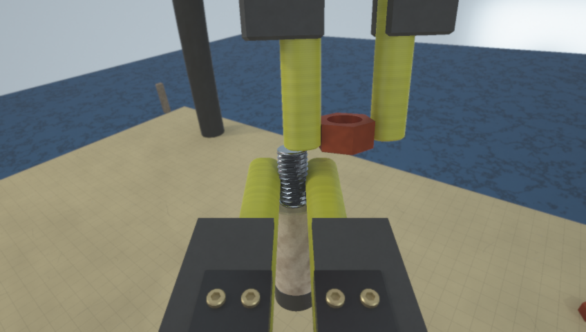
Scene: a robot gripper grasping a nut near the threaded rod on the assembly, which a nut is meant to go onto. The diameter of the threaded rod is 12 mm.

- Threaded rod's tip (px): [292, 148]
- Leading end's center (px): [343, 145]
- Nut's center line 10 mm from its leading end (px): [344, 119]
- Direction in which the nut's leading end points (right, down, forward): [0.03, 0.93, 0.38]
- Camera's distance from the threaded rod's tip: 11.8 cm
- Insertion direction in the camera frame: [0.03, 0.93, 0.37]
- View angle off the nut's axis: 72°
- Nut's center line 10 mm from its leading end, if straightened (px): [344, 119]
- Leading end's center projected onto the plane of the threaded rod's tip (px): [343, 146]
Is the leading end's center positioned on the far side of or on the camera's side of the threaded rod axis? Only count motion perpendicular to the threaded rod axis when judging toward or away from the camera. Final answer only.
Far side
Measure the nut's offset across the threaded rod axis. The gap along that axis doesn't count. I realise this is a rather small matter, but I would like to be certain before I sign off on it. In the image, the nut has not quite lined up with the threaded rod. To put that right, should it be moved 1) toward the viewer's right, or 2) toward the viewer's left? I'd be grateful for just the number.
2
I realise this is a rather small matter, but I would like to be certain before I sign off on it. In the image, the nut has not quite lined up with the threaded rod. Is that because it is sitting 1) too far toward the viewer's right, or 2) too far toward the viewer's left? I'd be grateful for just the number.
1
